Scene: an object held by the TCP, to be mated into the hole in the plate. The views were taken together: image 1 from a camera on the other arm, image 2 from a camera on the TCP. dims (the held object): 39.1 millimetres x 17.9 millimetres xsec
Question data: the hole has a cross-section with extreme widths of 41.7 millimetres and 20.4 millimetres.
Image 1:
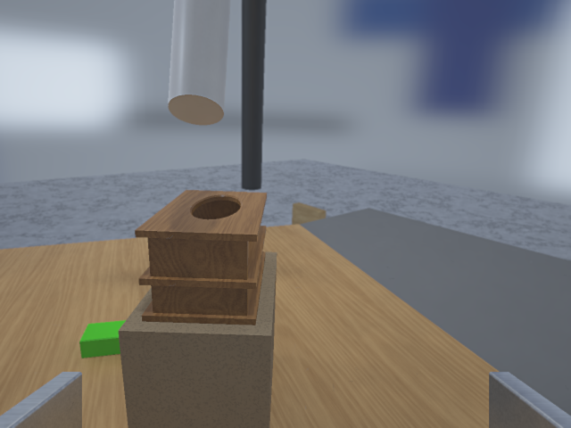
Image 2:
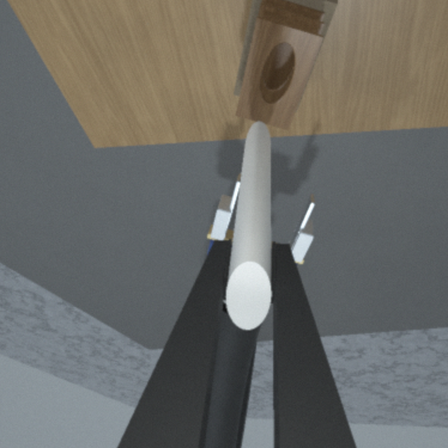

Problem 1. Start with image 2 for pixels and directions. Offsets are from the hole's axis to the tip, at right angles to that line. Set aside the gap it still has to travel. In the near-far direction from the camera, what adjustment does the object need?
Move it nearer the camera.
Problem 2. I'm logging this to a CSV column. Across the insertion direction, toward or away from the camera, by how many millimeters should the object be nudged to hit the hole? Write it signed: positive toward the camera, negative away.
30.6
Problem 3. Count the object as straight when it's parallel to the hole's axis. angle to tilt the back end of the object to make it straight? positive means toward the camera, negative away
-15°
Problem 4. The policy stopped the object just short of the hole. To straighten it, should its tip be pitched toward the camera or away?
Its tip should be pitched toward the camera.
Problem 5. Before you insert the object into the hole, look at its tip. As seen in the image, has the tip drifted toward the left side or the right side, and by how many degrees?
The left side, 3 degrees
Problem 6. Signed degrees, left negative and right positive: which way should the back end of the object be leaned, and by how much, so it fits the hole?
-3°
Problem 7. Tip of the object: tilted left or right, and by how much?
Left by 3°
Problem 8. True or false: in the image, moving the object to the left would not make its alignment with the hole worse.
False
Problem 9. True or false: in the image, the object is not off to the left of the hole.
False
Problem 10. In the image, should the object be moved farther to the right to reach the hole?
Yes
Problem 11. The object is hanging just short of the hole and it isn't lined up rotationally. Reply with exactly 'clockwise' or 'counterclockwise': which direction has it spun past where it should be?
counterclockwise
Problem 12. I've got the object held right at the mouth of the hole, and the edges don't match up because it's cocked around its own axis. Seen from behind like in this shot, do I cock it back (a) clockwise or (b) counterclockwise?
a
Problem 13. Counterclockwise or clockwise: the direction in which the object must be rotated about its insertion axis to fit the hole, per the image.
clockwise
